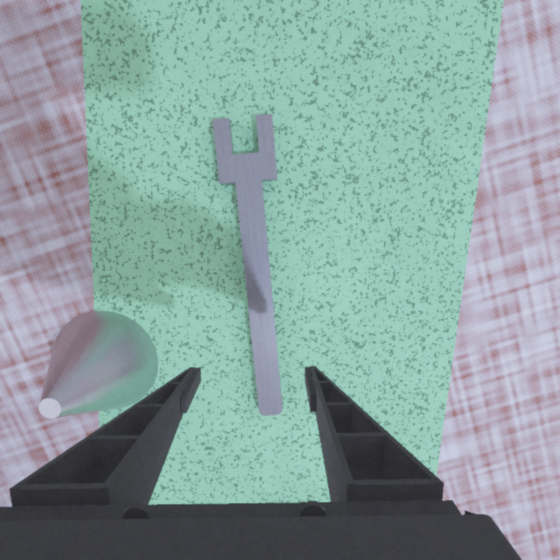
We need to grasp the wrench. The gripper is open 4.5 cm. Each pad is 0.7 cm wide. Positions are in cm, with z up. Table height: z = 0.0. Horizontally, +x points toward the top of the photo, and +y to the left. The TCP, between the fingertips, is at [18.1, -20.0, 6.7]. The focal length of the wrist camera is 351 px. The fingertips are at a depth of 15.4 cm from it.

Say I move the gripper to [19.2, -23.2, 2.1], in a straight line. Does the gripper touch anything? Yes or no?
No

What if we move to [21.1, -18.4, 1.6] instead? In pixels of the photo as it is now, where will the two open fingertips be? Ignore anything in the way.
[190, 283] and [270, 283]

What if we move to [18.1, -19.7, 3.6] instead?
[207, 348] and [293, 347]
